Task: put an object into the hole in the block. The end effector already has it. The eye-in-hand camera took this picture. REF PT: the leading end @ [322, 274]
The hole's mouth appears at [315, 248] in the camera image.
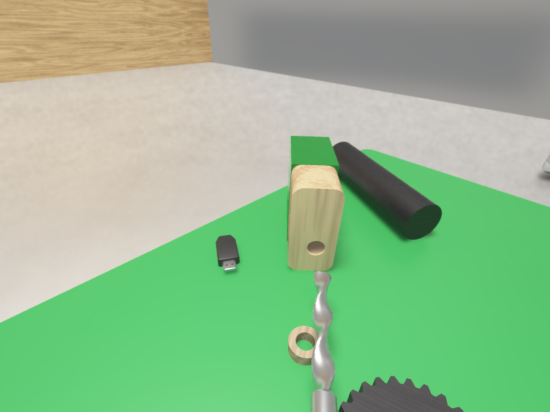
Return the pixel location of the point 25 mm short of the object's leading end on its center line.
[322, 318]

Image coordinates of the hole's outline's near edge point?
[315, 241]

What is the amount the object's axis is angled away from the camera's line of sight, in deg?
46

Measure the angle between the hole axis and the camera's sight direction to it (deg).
42

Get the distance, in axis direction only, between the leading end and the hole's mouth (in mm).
26.9

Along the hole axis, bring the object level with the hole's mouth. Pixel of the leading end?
[317, 239]

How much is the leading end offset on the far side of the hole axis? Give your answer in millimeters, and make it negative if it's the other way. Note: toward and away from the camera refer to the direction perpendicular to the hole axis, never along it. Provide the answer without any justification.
-6.7

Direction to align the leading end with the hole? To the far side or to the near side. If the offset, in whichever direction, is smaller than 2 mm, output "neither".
Far side

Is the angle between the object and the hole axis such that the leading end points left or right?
Right

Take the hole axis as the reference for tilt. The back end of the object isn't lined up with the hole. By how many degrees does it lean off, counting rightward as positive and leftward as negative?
-5°

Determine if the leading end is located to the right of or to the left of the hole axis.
Right

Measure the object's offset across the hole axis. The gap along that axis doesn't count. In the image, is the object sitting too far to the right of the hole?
Yes

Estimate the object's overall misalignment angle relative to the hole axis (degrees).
6
